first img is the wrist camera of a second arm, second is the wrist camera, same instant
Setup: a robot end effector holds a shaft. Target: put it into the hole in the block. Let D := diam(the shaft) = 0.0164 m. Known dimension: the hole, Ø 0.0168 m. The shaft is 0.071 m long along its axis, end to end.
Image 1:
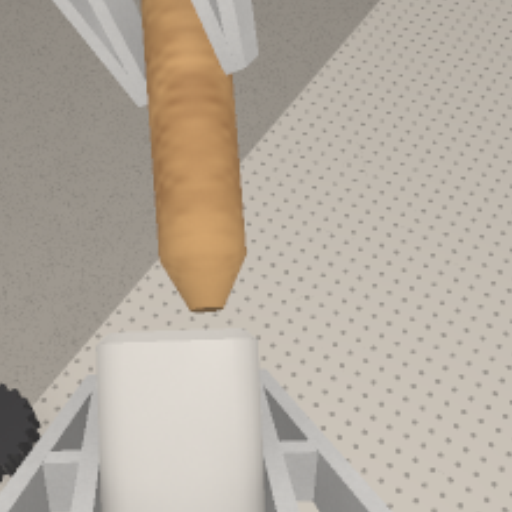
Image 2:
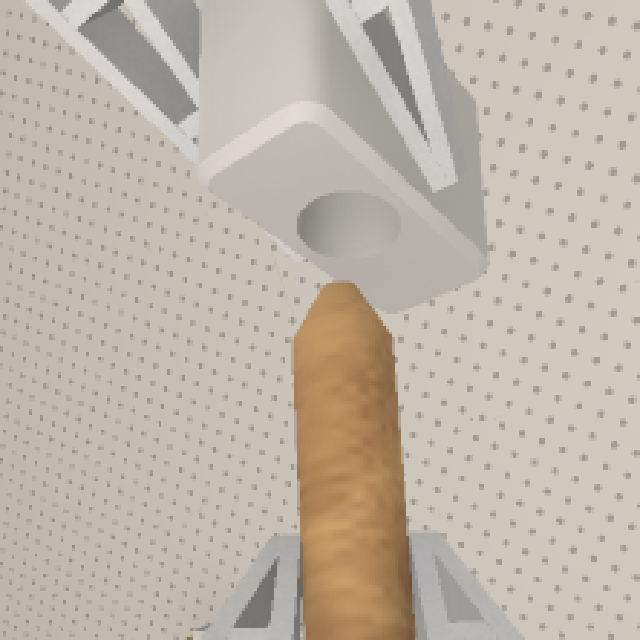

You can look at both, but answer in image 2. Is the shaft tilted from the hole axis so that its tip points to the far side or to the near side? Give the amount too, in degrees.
far side, 1°
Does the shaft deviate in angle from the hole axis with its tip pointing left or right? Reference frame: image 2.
left
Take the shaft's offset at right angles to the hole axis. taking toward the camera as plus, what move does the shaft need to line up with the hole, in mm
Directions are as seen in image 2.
+7.7 mm
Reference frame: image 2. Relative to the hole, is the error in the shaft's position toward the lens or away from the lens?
Away from the lens
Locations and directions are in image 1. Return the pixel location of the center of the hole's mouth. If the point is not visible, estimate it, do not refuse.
(175,344)
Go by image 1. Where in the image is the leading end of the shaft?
(206,309)
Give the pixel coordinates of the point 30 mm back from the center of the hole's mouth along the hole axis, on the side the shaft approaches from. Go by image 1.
(169,179)
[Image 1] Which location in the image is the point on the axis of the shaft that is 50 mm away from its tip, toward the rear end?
(187,50)
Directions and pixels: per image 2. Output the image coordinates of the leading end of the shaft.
(339,291)
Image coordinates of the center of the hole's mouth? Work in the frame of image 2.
(348,226)
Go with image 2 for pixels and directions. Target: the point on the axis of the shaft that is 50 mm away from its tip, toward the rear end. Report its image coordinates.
(357,581)
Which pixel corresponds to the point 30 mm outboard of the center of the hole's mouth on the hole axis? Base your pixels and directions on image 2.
(354,397)
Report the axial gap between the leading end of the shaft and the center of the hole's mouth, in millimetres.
6.7 mm
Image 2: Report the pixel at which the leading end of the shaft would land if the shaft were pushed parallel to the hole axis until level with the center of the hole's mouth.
(338,256)
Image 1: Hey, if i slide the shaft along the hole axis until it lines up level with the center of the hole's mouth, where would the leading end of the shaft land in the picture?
(208,345)
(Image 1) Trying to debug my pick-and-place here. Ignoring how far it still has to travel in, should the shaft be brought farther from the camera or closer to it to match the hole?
Closer
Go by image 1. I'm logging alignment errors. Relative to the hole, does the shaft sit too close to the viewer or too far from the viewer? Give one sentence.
It sits too far from the viewer.
